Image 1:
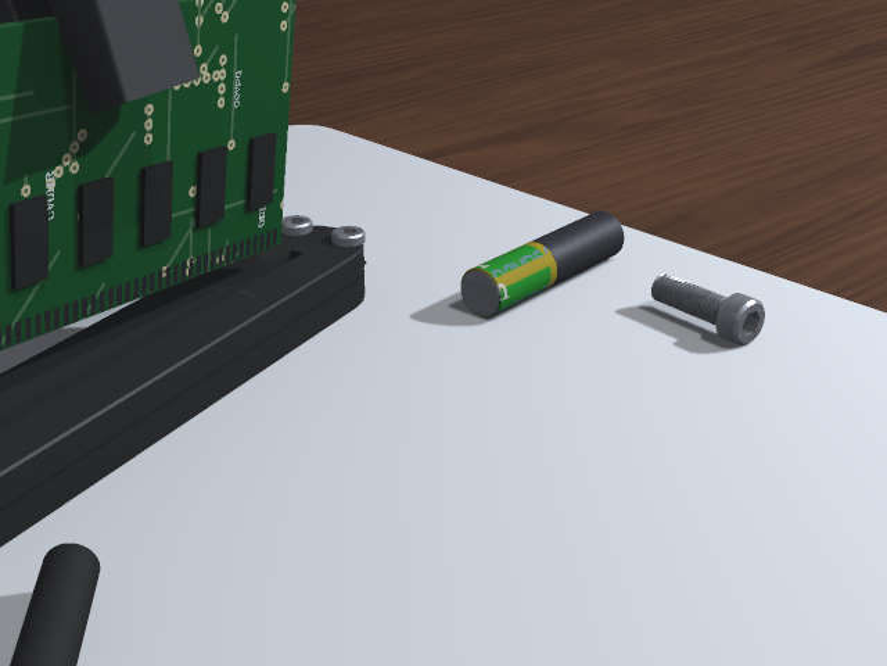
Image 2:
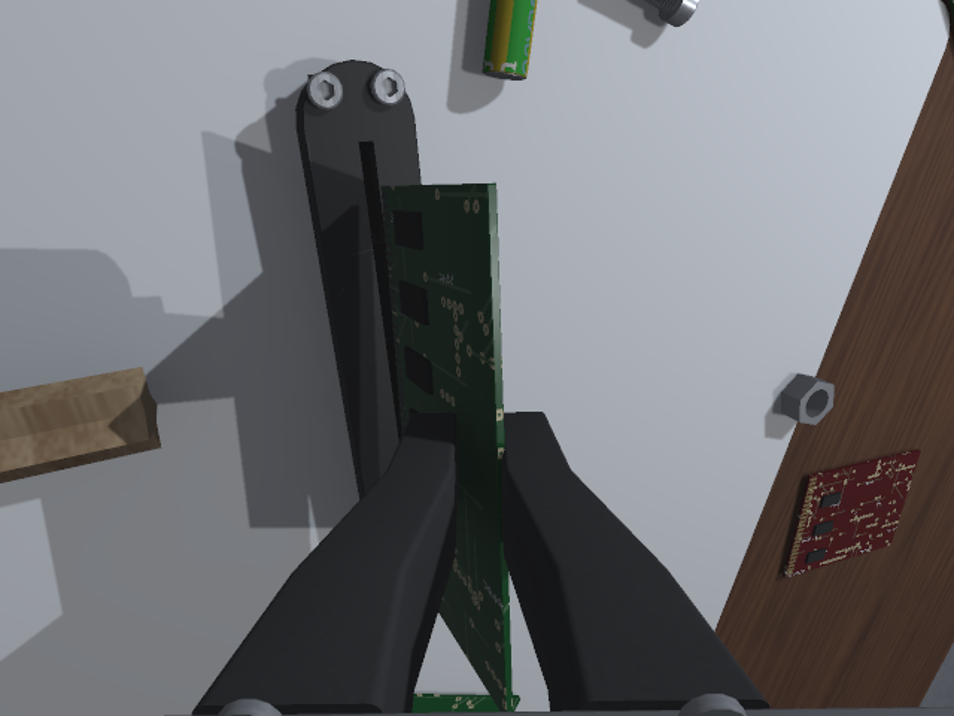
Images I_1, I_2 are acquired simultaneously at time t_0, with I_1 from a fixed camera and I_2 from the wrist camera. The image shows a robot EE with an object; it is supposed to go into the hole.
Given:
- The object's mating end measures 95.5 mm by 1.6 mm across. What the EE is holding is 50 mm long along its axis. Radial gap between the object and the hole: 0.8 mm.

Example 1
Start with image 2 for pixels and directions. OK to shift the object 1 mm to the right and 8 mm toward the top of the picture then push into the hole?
No. Tilt the object's rear end 4° to the left and 5° toward the bottom of the picture, pivoting on its leading end. Roll it 4° anticlockwise, as seen from its rear end. Then make that move, and slide it straight in.
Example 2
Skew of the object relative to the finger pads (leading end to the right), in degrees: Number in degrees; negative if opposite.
-26
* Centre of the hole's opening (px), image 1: (140, 341)
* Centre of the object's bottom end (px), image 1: (99, 311)
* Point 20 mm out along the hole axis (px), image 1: (129, 233)
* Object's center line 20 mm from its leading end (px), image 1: (100, 197)
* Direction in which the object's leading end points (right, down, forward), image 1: [-0.10, 0.91, 0.39]
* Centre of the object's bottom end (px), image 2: (402, 398)
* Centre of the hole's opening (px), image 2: (393, 354)
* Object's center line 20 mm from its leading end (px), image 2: (433, 427)
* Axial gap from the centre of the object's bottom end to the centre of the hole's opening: 9 mm
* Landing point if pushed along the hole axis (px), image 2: (392, 384)
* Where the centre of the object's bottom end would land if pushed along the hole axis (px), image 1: (104, 357)
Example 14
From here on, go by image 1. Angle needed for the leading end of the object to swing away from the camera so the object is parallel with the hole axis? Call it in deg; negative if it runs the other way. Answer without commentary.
0
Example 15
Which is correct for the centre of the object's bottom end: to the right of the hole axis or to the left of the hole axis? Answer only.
Left
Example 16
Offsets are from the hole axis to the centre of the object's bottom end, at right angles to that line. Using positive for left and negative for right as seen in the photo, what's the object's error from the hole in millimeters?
+6 mm
